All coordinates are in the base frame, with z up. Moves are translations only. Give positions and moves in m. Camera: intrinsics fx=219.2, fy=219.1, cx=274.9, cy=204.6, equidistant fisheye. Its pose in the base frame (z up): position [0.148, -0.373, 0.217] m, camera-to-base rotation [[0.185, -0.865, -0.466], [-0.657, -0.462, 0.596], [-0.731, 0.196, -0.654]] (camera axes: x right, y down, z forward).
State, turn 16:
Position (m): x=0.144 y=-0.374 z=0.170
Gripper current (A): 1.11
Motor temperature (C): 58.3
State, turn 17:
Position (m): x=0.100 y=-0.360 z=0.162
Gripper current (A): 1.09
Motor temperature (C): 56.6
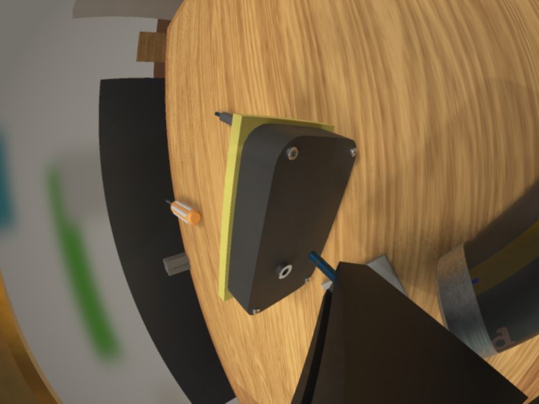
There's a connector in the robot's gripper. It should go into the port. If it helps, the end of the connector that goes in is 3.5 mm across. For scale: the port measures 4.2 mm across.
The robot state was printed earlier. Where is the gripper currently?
x=0.100 y=-0.360 z=0.162
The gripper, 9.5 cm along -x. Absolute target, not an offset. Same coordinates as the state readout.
x=0.005 y=-0.360 z=0.162
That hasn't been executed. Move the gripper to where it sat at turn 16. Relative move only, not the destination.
x=0.044 y=-0.014 z=0.008
